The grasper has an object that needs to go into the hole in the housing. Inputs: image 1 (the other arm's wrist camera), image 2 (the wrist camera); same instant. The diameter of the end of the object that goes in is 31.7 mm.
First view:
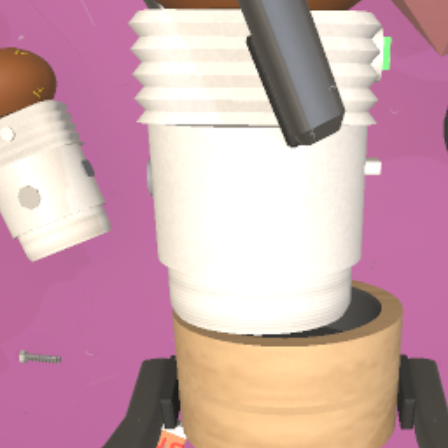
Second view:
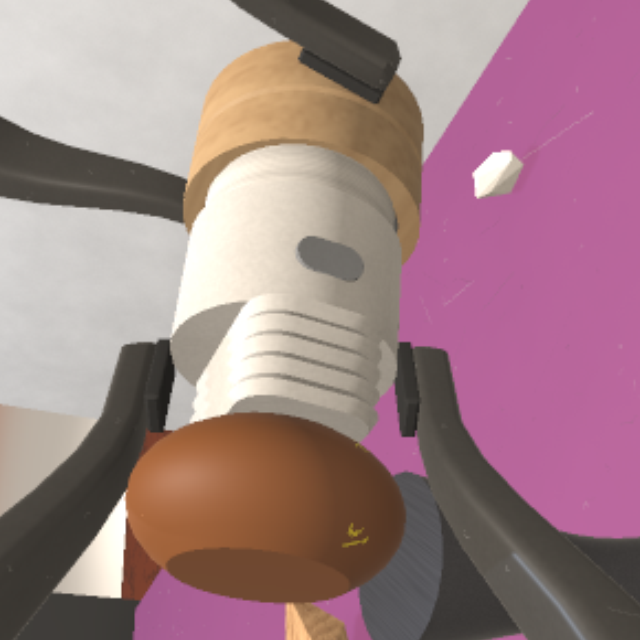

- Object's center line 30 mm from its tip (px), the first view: x=258, y=124
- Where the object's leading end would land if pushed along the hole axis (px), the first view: x=261, y=308
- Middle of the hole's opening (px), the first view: x=287, y=305
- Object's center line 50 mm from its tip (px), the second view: x=268, y=483
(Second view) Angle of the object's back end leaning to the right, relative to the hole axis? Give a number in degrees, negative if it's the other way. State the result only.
0.3
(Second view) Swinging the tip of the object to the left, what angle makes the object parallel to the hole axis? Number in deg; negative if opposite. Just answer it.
-0.3
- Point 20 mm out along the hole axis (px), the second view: x=288, y=322
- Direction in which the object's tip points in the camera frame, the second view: [0.10, -0.88, 0.47]
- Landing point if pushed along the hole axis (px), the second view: x=300, y=207
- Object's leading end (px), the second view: x=300, y=209
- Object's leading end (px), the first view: x=261, y=305
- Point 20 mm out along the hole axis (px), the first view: x=286, y=190
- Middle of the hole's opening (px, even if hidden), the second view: x=300, y=227
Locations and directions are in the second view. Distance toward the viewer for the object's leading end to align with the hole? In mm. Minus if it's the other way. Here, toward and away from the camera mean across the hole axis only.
-5
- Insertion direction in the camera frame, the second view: [0.10, -0.87, 0.48]
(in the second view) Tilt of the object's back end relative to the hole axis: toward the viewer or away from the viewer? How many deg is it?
Away, 0.9°
